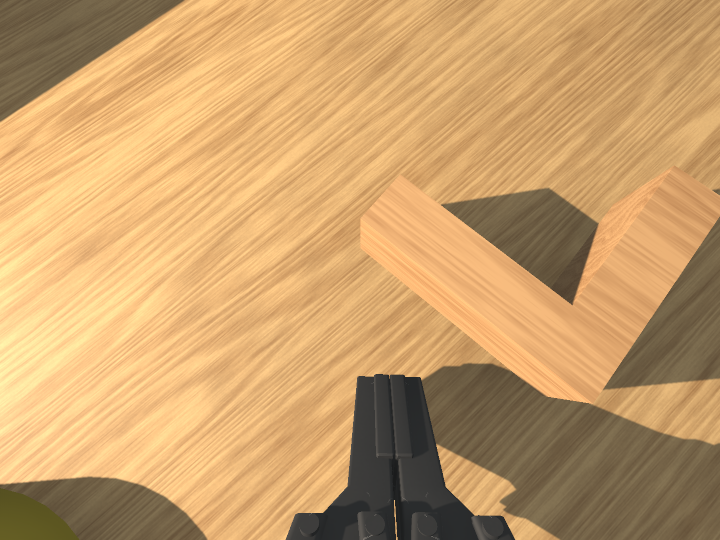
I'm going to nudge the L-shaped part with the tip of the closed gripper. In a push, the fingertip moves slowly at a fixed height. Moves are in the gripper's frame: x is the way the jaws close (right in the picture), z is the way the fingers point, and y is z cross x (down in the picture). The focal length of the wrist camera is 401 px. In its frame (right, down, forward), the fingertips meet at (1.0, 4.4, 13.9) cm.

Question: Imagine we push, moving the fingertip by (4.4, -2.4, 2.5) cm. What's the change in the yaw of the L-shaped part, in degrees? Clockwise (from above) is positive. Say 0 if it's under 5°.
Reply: 0
